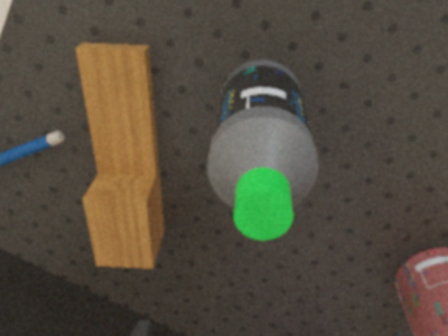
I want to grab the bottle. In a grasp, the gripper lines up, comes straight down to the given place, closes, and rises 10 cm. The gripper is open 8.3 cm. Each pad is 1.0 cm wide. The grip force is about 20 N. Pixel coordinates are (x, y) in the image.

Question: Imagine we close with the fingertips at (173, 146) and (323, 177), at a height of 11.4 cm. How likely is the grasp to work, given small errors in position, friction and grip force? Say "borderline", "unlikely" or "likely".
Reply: borderline
